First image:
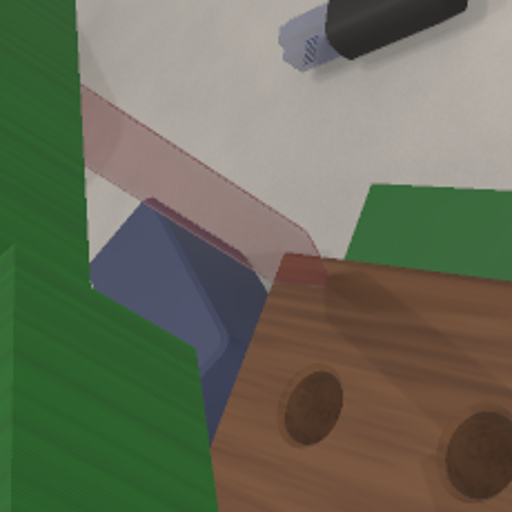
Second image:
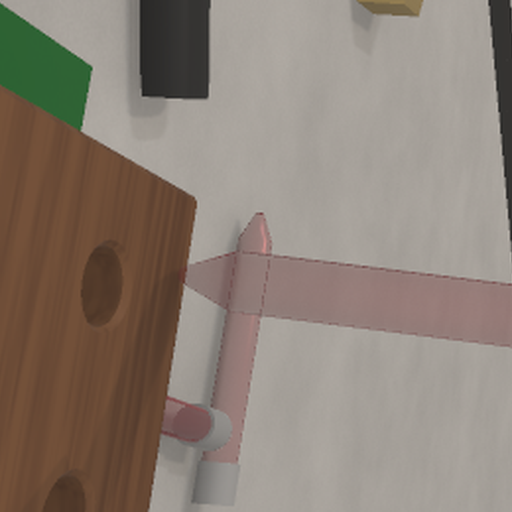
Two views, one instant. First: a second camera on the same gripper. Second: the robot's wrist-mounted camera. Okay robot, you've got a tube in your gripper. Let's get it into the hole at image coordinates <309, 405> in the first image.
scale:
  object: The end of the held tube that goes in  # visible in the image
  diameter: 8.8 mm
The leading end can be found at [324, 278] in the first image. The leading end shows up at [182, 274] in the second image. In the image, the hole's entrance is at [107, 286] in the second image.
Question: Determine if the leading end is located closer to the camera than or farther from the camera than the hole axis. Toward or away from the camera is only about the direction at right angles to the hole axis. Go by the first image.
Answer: farther
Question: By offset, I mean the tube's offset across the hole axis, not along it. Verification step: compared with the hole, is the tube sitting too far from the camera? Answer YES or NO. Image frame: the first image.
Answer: YES
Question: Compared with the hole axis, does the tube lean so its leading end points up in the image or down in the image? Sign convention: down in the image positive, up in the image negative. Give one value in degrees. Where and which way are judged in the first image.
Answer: 0
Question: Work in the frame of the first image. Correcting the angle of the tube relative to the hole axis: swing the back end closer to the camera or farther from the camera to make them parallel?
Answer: farther
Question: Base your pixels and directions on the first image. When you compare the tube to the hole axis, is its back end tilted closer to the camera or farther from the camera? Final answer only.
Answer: closer
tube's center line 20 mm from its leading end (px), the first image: [228, 217]
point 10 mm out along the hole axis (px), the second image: [184, 292]
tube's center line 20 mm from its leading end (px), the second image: [317, 291]
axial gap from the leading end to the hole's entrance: 0.8 mm
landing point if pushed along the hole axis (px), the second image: [176, 274]
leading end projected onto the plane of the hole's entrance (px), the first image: [328, 281]
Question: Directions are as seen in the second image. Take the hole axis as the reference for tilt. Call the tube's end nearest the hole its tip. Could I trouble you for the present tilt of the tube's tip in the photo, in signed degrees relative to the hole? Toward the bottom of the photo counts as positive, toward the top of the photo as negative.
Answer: -3°
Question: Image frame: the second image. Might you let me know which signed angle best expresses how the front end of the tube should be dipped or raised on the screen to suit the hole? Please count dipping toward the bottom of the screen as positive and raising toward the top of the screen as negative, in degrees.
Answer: +3°
